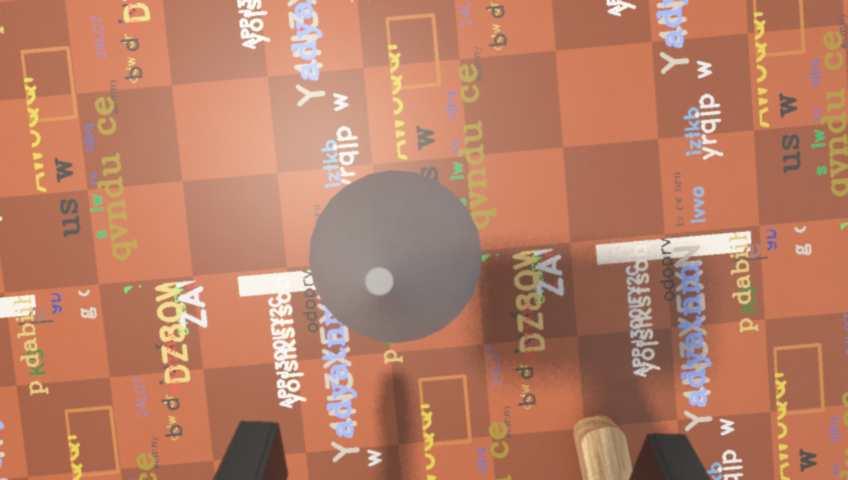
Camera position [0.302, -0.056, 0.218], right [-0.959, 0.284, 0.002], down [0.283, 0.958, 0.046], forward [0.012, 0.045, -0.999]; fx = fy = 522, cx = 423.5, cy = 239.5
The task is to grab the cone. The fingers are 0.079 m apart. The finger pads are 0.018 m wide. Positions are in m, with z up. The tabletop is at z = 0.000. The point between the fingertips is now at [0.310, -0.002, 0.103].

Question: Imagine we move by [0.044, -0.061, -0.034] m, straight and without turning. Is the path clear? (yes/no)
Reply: no

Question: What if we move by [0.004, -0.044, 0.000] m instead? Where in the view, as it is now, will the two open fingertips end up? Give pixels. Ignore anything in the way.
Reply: [208, 265] and [566, 276]

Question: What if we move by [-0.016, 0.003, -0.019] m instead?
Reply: [365, 408] and [668, 417]

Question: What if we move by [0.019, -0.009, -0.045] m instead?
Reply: [256, 375] and [511, 382]
